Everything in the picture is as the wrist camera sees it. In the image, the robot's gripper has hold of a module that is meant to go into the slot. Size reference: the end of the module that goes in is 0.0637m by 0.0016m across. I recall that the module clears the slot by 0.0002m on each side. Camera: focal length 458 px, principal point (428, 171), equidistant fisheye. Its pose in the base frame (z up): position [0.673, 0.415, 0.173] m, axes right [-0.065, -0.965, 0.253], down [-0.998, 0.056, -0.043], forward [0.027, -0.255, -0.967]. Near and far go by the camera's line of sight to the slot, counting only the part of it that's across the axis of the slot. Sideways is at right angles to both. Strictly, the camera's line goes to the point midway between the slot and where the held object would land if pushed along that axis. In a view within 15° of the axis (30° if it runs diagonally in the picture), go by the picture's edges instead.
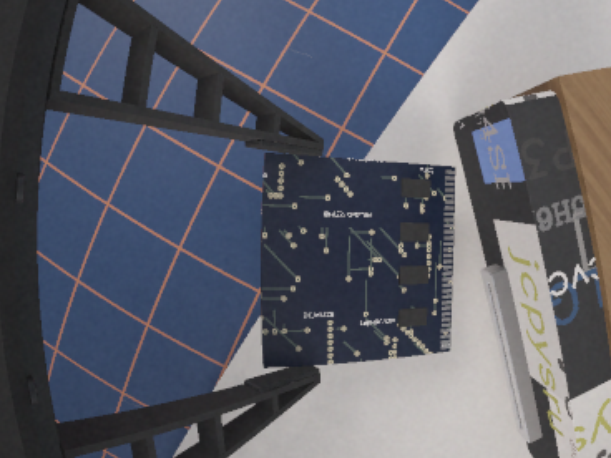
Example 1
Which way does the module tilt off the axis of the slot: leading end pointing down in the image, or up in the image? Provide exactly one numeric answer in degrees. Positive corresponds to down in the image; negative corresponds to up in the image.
11
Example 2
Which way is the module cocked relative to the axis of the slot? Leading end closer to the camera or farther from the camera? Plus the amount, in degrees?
Farther, 18°
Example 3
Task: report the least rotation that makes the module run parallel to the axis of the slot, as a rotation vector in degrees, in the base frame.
[-12, -2, 17]
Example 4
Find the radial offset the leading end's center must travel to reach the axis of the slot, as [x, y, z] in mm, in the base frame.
[-43.3, -8.2, -0.9]
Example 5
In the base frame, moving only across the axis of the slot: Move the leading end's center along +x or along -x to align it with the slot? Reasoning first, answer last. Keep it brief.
Move down in the image ≈ 40.8 mm, along [-0.92, -0.17, 0.36]
Move farther from the camera ≈ 16.6 mm, along [-0.35, -0.07, -0.93]
x: 40.8 × -0.92 + 16.6 × -0.35 = -43.3 mm
So: -x
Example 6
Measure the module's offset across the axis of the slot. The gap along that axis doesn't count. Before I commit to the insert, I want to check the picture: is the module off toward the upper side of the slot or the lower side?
It's off toward the upper side in the picture.
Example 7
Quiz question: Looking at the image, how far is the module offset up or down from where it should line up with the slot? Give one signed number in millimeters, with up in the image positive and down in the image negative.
+40.8 mm
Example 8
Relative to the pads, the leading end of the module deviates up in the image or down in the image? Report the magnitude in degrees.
0°
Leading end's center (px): (452, 260)
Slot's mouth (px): (506, 362)
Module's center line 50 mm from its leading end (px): (305, 263)
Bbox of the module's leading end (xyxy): [448, 169, 455, 348]
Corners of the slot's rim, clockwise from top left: (487, 284), (489, 285), (522, 429), (519, 427)
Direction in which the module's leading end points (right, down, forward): [0.89, 0.06, 0.45]
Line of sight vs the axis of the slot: 73°
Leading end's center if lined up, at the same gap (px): (479, 372)
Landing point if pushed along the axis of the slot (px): (481, 251)
